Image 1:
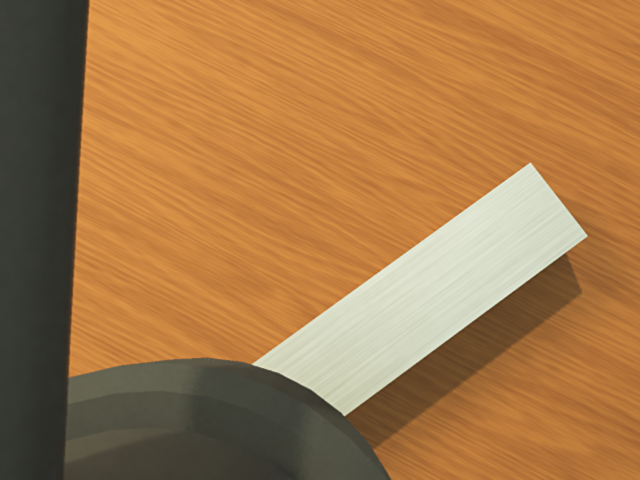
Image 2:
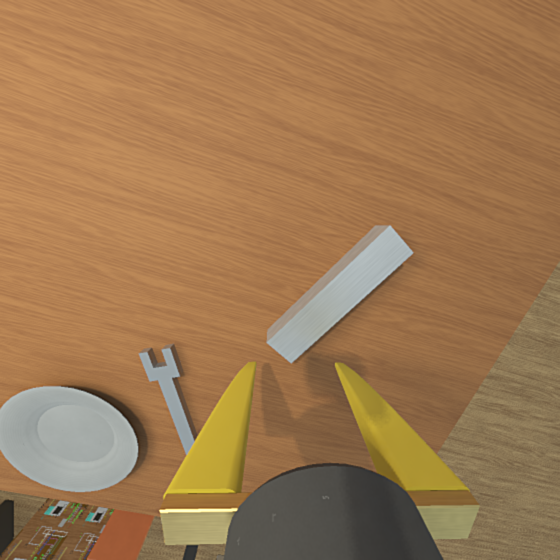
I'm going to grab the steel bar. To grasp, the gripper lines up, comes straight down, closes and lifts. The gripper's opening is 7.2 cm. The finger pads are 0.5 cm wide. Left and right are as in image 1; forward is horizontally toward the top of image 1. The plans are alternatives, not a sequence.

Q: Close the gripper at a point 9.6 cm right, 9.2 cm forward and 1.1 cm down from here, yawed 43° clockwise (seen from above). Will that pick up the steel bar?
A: No

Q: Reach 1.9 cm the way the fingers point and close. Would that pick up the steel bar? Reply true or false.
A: false
